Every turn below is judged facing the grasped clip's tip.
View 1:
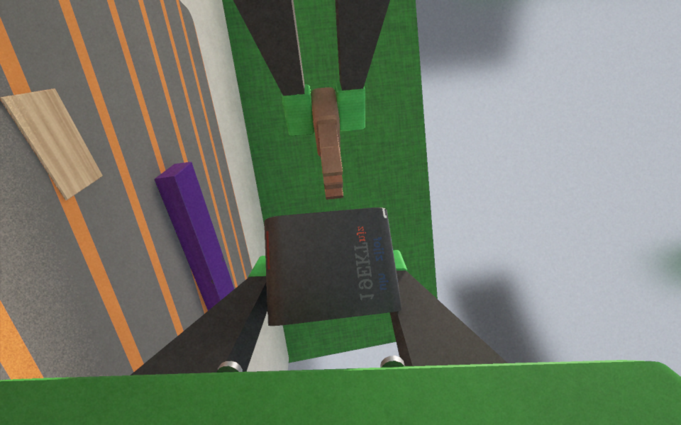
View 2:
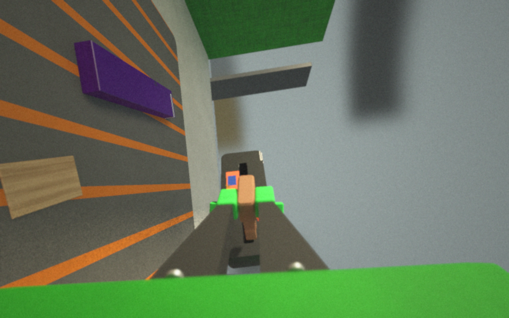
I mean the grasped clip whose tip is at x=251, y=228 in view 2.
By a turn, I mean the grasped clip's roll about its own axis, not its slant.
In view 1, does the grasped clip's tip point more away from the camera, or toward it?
toward

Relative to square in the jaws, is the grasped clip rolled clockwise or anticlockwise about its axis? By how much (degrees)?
0°
